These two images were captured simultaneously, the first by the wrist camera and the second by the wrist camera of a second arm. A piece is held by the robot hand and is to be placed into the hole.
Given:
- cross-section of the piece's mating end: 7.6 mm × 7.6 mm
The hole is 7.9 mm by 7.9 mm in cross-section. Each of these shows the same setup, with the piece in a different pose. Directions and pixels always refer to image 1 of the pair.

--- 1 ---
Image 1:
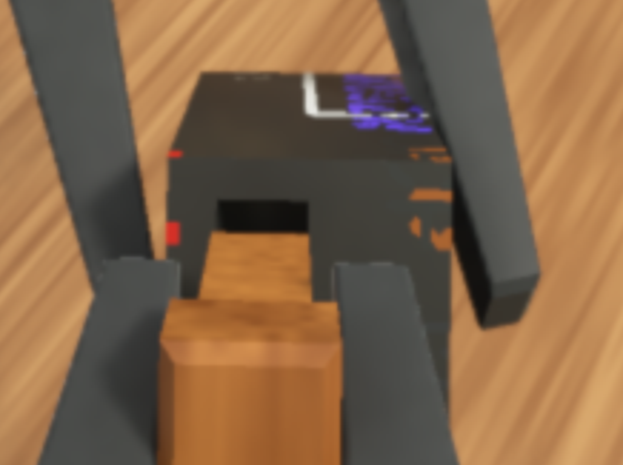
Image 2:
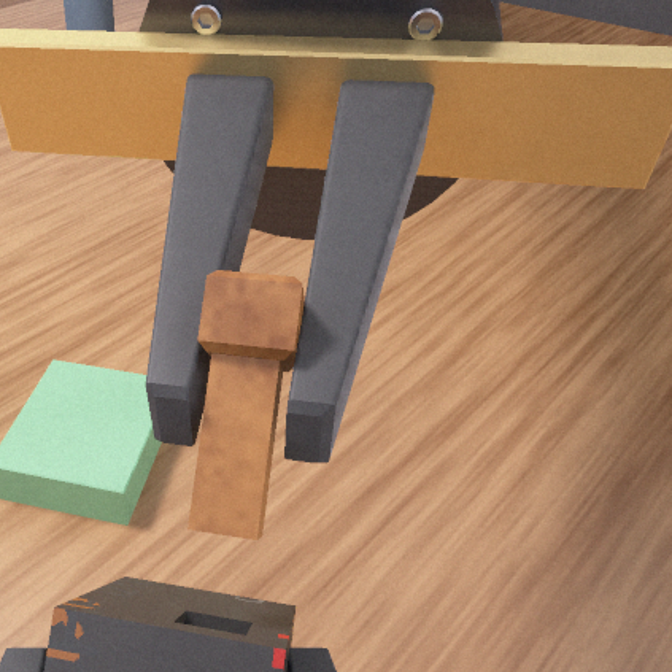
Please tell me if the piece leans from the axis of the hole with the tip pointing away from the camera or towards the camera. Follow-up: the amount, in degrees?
0.0°
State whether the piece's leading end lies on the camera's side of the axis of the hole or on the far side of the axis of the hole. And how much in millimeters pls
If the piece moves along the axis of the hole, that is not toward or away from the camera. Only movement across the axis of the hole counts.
0 mm
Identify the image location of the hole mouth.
(261,246)

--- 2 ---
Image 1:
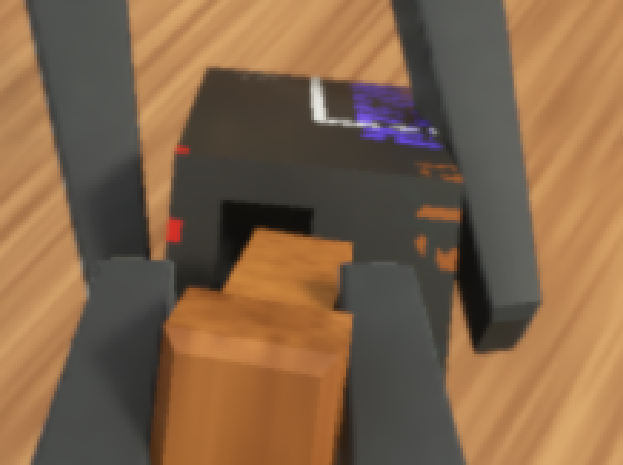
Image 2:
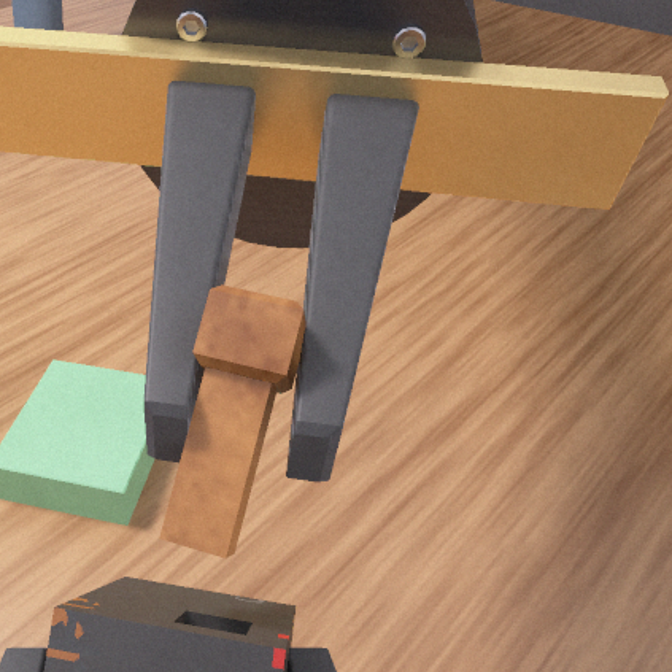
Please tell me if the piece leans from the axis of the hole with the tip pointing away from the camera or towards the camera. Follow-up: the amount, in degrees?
away, 0.2°
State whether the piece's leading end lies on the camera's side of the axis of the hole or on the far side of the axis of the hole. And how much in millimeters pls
0 mm
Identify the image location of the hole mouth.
(263,251)
